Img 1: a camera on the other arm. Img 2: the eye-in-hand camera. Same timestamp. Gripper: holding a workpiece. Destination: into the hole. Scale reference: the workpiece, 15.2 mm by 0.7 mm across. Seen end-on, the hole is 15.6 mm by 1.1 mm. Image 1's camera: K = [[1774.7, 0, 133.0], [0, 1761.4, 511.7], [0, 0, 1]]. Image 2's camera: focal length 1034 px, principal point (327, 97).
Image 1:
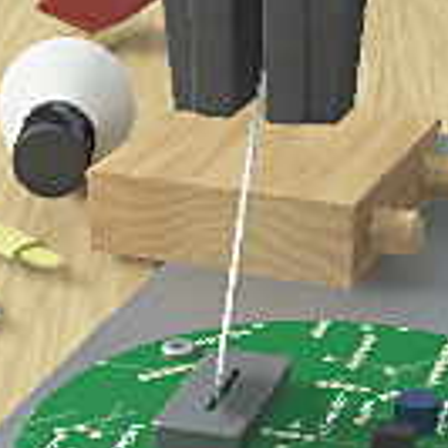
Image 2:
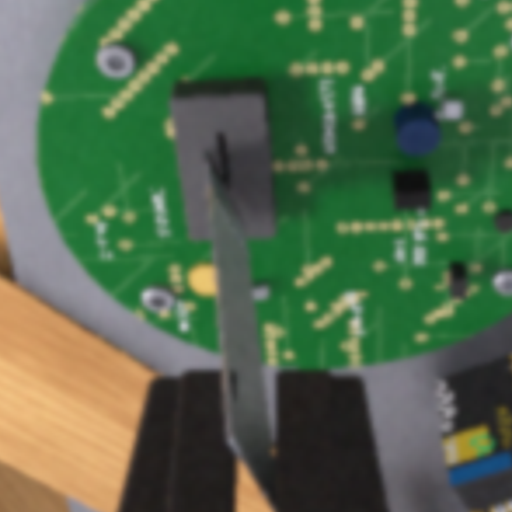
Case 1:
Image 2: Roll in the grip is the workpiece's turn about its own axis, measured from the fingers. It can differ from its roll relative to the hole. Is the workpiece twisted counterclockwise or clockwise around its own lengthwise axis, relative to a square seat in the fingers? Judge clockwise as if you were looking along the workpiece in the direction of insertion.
Counterclockwise

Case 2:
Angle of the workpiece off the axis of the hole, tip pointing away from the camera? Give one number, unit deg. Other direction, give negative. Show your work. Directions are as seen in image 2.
Tip at (224, 186)
50 mm back along its center line: (249, 420)
If it were straight, that would be at (204, 453)
The difference has a component of 31.3 px towards the camera
At about 5.37 px/mm, that's 31.3 / 5.37 = 5.8 mm
Its tail end leans asin(5.8 / 50) = 7° that way, so its tip points away from the camera
Answer: 7

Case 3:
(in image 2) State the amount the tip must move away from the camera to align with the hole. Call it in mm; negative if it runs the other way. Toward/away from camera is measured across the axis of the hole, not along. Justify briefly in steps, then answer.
Image 2: tip at (224, 186), hole at (225, 172)
Image 1: tip at (217, 390), hole at (224, 388)
Let g be the gap along the axis, d the offset away from image 2's camera, and s the offset to the right in image 2
s ≈ 0.0 mm
In image 2 it looks 2.2 mm out along the axis: 0.63 g + 0.78 d = 2.2
In image 1 it looks -0.4 mm out along the axis: 0.89 g - 0.4 d - 0.21 s = -0.4
Solving: g = 0.6 mm, d = 2.3 mm
Answer: -2.3

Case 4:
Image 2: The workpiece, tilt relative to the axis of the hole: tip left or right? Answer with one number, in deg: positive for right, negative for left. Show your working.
Tip at (224, 186)
50 mm back along its center line: (249, 420)
If it were straight, that would be at (204, 453)
The difference has a component of 41.9 px right
At about 8.45 px/mm, that's 41.9 / 8.45 = 5.0 mm
Its tail end leans asin(5.0 / 50) = 6° that way, so its tip points left
Answer: -6

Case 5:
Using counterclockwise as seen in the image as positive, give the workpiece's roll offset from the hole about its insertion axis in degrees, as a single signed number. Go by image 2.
18

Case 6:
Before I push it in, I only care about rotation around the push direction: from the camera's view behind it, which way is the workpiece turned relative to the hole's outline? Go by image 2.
Counterclockwise

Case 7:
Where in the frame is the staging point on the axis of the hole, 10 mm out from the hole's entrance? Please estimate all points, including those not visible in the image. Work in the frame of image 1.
(223, 332)

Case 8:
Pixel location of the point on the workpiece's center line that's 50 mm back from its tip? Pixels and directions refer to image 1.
(260, 85)

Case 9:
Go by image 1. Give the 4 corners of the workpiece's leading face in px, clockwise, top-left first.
(216, 371), (220, 372), (219, 410), (214, 409)

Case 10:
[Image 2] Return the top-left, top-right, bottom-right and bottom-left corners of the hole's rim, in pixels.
(217, 133), (224, 133), (233, 209), (226, 210)

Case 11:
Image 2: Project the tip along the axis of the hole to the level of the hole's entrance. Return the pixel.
(224, 184)

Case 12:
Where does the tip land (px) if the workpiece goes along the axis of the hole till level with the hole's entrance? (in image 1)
(217, 394)

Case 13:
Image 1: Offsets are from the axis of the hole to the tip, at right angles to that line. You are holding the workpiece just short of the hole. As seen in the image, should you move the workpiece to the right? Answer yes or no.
Yes

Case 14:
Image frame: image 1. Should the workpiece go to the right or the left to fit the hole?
It should go to the right.
